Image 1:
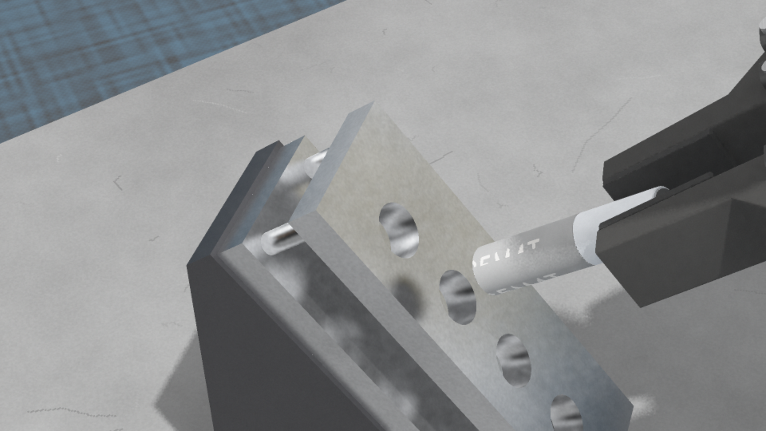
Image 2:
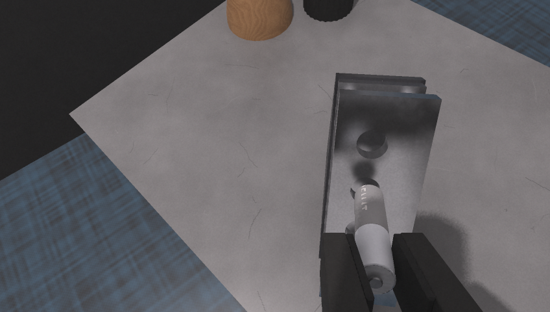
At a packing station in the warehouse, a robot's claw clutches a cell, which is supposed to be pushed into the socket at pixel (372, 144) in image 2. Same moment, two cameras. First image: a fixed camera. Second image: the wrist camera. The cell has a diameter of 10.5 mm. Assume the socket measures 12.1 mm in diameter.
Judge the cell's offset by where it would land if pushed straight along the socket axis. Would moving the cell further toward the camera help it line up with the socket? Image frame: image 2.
Yes
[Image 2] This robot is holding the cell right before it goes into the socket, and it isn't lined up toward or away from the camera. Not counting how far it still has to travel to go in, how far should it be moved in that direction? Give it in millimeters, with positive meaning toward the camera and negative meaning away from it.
+16 mm
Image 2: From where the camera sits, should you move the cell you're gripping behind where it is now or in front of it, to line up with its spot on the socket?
In front
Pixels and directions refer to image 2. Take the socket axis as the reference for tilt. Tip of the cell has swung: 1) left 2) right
2
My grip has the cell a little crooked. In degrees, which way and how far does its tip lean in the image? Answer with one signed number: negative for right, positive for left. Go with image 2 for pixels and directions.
-3°
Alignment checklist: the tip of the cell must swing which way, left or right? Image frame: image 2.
left
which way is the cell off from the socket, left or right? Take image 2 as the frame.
left
